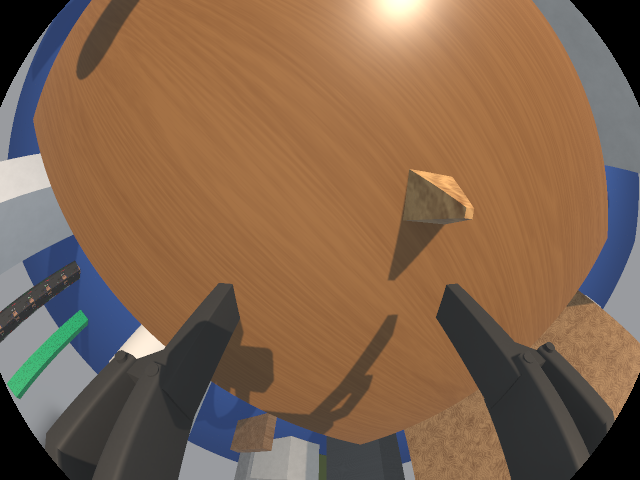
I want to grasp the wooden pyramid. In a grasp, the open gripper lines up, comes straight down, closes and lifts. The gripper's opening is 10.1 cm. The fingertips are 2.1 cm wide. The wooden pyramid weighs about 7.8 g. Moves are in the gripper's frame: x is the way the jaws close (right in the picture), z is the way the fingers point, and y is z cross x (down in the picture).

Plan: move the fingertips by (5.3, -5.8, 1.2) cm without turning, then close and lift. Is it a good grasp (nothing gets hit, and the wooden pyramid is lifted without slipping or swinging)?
Yes.

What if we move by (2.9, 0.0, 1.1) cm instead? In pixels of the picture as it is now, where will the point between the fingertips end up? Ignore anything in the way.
(396, 292)
